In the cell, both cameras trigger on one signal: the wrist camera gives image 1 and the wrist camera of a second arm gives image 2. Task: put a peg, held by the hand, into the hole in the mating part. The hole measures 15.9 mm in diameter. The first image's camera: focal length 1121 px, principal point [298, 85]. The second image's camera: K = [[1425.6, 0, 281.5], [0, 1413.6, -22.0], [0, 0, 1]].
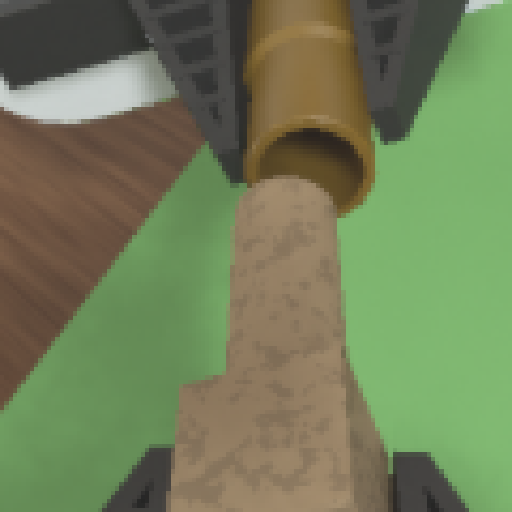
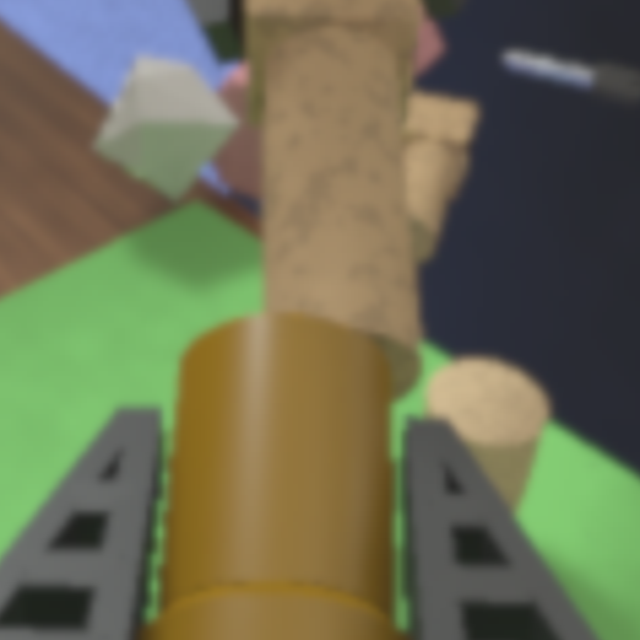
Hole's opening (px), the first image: [310, 173]
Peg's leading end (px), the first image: [285, 219]
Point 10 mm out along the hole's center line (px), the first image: [310, 214]
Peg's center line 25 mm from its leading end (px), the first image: [286, 334]
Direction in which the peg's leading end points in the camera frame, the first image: [-0.02, -0.49, 0.87]
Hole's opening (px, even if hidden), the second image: [284, 372]
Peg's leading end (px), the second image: [342, 373]
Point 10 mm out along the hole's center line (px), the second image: [288, 283]
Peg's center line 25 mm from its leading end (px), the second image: [334, 171]
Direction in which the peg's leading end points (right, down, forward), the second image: [0.00, 0.68, -0.74]
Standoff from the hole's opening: 0.0032 m
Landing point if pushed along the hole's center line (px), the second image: [342, 402]
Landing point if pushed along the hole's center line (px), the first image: [285, 206]
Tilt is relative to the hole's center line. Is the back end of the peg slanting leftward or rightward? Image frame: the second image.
It slants leftward.
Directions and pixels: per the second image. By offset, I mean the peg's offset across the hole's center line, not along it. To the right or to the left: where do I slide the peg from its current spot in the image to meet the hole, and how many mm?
To the left, 5.4 mm
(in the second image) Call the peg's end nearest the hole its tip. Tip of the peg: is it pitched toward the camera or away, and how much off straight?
Away, 2°
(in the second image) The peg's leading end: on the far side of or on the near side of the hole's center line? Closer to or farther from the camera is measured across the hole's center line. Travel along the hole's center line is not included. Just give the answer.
Far side
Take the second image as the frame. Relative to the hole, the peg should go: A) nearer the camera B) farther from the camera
A
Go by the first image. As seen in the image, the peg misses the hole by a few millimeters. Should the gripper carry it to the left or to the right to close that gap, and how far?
To the right, 3.7 mm
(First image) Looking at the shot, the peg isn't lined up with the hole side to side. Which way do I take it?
Right
